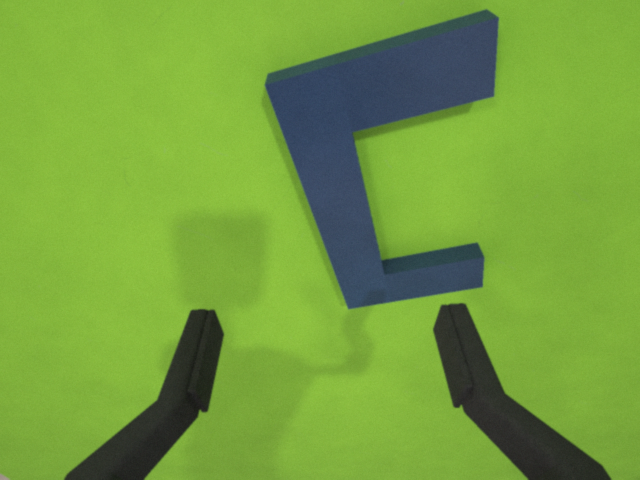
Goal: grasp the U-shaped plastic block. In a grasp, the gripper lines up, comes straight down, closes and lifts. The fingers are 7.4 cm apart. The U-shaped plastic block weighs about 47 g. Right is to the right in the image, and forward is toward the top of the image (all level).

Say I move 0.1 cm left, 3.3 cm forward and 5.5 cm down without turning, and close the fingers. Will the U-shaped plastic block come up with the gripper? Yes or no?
Yes

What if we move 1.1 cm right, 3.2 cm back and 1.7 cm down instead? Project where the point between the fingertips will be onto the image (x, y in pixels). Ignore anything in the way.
[351, 329]

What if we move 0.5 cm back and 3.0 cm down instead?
[325, 262]

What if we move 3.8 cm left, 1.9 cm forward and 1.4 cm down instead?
[213, 250]

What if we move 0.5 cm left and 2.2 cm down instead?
[312, 271]
